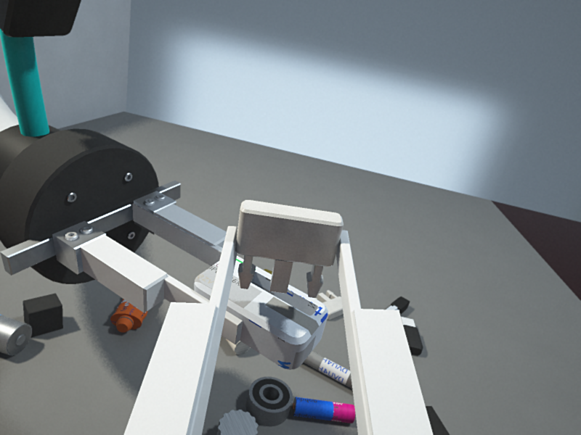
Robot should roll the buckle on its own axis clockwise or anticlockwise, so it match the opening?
clockwise

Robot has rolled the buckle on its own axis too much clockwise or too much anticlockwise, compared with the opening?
anticlockwise

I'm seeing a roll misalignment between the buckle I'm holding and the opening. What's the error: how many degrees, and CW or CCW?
31° CCW

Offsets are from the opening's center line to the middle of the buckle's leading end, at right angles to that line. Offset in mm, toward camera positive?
9.0 mm

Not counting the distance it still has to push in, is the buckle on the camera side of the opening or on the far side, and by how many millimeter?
On the camera side, 9.0 mm.

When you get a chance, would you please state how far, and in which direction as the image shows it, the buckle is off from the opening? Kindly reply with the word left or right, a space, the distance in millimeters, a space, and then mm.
left 1.5 mm

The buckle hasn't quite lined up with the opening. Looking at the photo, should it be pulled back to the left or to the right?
It should be pulled back to the right.

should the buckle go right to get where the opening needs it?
yes

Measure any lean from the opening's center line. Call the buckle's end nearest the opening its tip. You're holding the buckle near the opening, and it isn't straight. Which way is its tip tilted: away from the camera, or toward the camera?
toward
